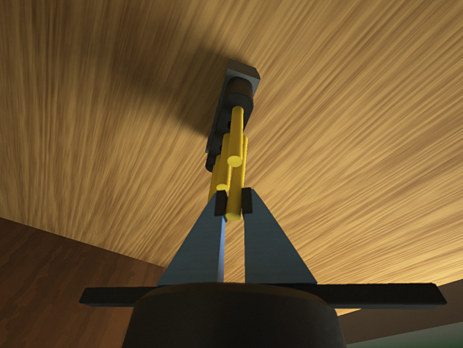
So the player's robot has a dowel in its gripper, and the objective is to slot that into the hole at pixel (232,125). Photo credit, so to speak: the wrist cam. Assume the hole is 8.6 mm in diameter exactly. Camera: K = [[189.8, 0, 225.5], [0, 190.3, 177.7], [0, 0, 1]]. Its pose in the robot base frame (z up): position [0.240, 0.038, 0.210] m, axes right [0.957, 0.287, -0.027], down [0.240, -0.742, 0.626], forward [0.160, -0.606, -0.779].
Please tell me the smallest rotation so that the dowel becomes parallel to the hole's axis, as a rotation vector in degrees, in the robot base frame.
[-1, 3, 0]

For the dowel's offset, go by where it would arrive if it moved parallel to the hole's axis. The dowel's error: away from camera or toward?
Away from the camera.

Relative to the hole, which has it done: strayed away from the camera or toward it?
away

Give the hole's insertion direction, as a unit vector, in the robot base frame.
[0.00, 0.15, -0.99]

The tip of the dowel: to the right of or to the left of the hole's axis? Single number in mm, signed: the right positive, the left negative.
8

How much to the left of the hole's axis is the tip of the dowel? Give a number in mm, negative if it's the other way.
-8

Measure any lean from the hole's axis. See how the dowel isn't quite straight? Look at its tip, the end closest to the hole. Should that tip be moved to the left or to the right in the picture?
Left

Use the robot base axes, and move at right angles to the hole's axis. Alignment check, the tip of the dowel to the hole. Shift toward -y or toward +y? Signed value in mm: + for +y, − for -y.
3

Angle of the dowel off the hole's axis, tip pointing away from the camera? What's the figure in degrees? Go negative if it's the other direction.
-0.3

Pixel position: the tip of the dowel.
[242, 139]

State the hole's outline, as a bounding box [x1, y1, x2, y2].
[227, 120, 238, 130]

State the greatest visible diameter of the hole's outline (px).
11 px

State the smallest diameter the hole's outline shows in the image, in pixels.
10 px

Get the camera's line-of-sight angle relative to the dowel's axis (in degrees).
35.9°

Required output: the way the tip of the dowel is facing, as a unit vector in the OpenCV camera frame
[0.13, -0.73, 0.67]

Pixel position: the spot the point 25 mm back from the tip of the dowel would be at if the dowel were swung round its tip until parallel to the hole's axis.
[241, 161]

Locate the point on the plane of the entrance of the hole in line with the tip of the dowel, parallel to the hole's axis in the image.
[242, 131]

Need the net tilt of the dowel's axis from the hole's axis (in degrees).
3.4°
